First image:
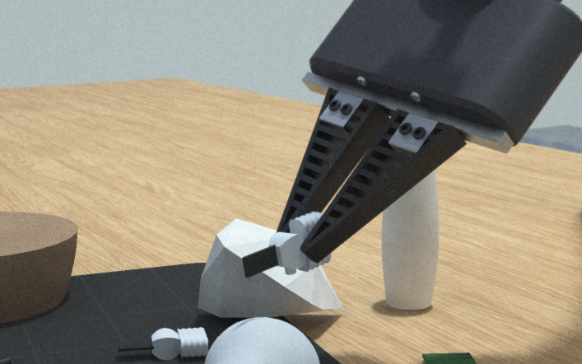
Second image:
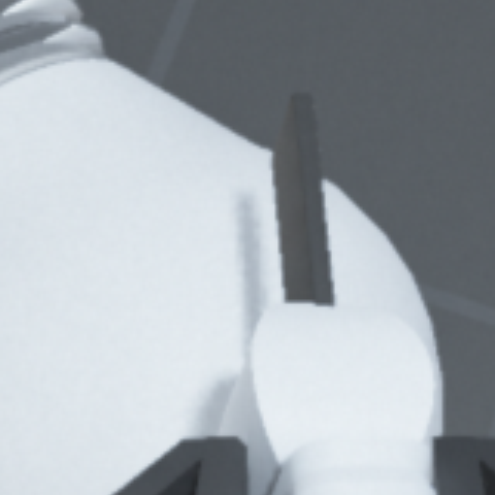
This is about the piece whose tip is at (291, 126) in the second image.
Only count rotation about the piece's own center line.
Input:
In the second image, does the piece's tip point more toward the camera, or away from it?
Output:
away
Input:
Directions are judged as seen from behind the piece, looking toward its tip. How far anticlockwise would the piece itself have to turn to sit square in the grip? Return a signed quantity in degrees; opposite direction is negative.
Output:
+12.5
